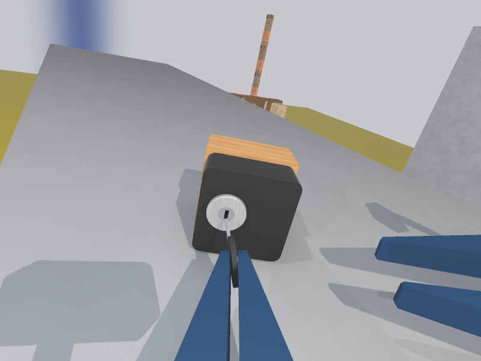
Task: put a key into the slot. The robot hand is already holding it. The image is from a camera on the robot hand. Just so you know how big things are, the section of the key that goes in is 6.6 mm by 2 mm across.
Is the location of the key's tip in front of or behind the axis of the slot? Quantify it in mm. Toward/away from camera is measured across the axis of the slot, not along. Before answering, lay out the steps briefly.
Tip at (226, 219), slot at (226, 214)
Gap along the axis ≈ 7.1 mm
Pushed straight in, it lands at (226, 214)
Its miss has a component of 0.0 px toward the viewer
Scale that way ≈ 1.15 px/mm
Offset = 0.0 / 1.15 = 0.0 mm
Final answer: 0.0 mm
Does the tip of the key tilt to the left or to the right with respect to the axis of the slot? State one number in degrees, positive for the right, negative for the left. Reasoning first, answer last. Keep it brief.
Tip at (226, 219)
50 mm back along its center line: (234, 270)
If it were straight, that would be at (223, 268)
The difference has a component of 11.5 px to the right
At about 1.79 px/mm, that's 11.5 / 1.79 = 6.4 mm
Its rear end leans asin(6.4 / 50) = 7° that way, so its tip points to the left
Final answer: -7
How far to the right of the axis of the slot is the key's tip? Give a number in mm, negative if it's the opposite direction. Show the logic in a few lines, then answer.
Tip at (226, 219), slot at (226, 214)
Gap along the axis ≈ 7.1 mm
Pushed straight in, it lands at (226, 214)
Its miss has a component of 0.1 px to the right
Scale that way ≈ 1.35 px/mm
Offset = 0.1 / 1.35 = 0.1 mm
Final answer: 0.1
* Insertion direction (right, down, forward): [-0.02, -0.42, 0.91]
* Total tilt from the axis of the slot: 8°
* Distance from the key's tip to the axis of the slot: 0.1 mm
